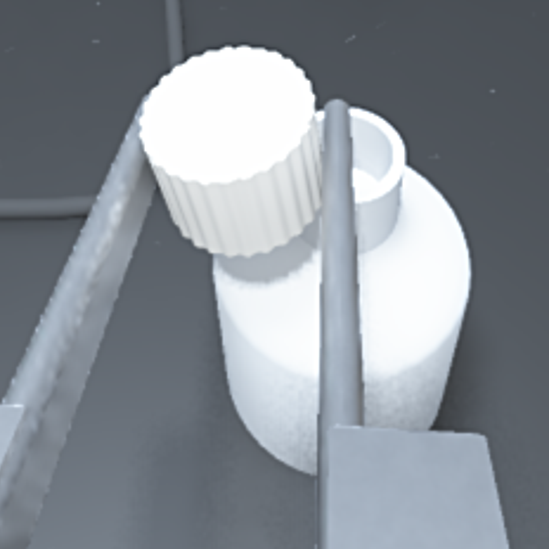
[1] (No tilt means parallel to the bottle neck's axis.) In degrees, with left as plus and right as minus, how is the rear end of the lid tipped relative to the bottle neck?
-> +7°
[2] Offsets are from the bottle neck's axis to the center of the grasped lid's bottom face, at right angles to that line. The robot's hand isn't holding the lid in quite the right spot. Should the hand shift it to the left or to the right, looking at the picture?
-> It should shift it to the right.
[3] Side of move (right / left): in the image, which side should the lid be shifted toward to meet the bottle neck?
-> Right
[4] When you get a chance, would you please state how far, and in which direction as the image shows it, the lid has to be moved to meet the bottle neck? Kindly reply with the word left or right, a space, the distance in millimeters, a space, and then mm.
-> right 17.7 mm
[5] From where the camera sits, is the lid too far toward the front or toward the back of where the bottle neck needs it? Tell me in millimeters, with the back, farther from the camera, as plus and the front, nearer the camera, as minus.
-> -8.7 mm
